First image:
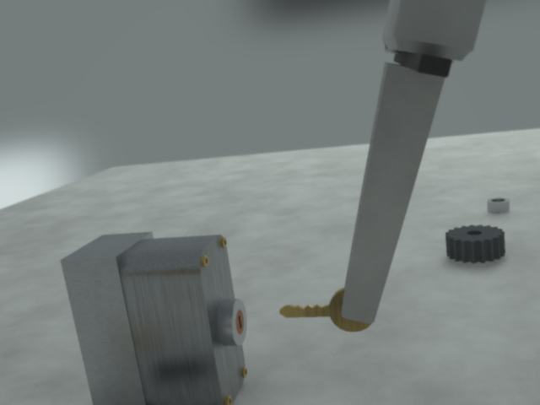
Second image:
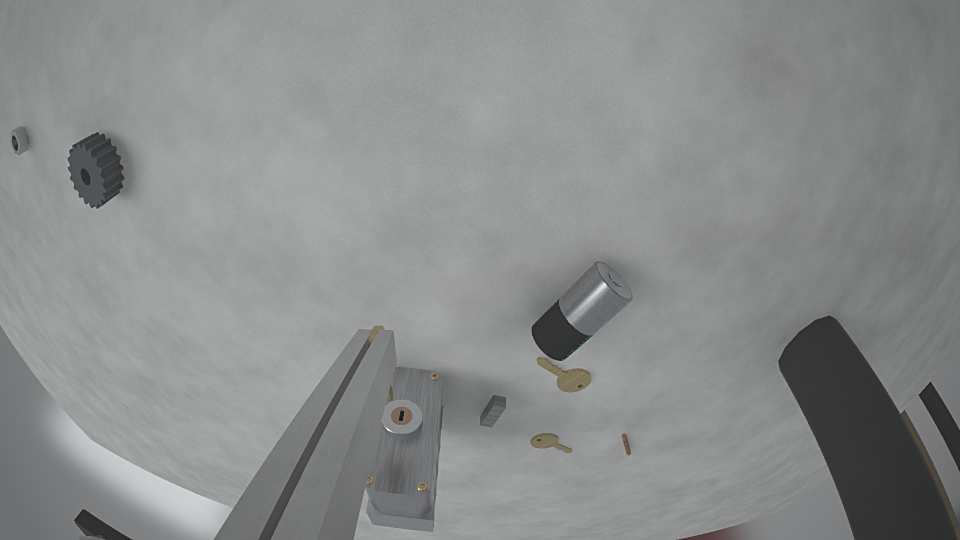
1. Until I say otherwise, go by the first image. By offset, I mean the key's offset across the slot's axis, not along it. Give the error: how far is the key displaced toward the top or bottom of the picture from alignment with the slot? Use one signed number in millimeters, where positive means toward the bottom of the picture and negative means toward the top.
-5 mm
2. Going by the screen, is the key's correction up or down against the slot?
The correction is down on the screen.
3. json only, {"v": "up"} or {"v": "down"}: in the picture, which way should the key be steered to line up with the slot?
{"v": "down"}
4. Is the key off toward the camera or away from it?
away
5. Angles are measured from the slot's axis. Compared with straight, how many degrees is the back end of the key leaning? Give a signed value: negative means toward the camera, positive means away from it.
+6°
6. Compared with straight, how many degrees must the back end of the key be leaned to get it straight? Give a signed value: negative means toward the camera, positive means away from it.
-6°
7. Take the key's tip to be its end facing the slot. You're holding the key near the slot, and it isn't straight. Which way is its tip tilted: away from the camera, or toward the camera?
toward
